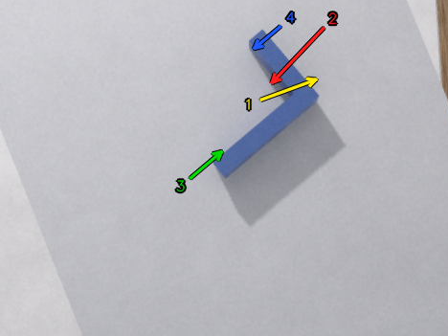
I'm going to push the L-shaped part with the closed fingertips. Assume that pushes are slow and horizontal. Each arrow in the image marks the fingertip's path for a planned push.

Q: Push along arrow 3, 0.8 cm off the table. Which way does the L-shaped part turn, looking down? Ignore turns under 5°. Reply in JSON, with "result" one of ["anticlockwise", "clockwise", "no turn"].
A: {"result": "no turn"}
